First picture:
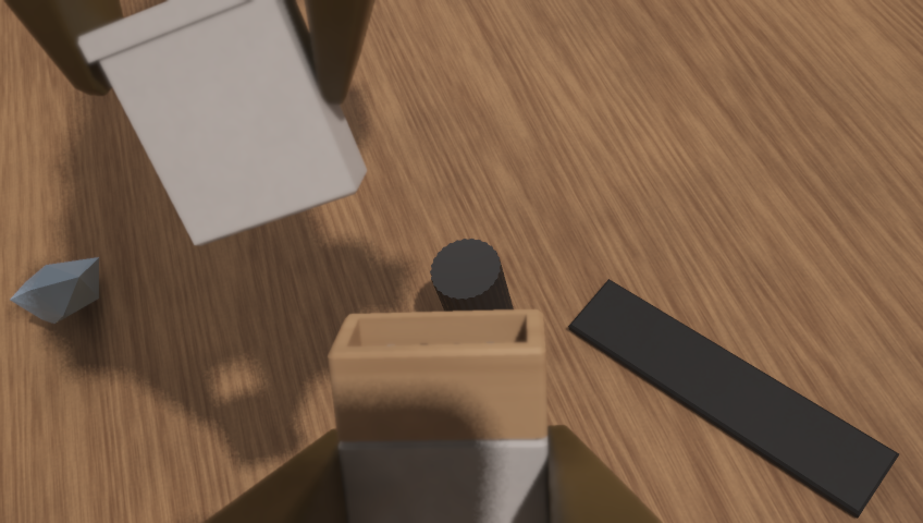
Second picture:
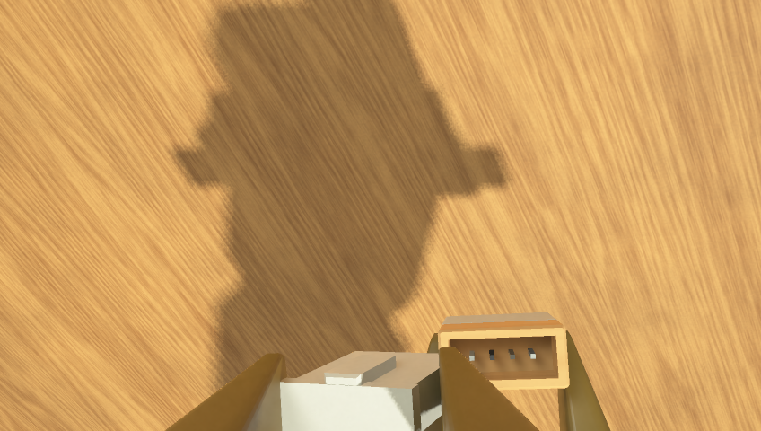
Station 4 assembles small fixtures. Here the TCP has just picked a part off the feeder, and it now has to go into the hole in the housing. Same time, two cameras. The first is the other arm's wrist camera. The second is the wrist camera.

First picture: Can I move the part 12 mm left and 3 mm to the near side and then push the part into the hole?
Not yet. That move goes the wrong way. Swing the part's tail end 17° right, pivoting on its leading end. Shift the part 12 mm right and 3 mm to the near side. Then push it straight in.
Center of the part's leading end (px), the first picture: (283, 210)
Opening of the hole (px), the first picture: (439, 329)
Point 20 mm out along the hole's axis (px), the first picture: (424, 105)
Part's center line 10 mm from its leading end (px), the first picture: (232, 101)
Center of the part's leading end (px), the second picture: (408, 372)
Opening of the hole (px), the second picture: (502, 358)
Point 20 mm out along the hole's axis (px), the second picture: (508, 383)
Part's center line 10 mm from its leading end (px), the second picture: (376, 391)
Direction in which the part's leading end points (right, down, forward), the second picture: [0.41, -0.03, 0.91]
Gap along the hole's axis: 11 mm
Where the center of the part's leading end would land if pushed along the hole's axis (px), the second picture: (415, 359)
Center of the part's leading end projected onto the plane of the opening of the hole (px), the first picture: (299, 332)
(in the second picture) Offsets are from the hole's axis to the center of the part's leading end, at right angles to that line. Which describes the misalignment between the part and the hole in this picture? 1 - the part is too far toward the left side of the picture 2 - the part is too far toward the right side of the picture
1
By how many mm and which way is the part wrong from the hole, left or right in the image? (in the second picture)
13 mm left
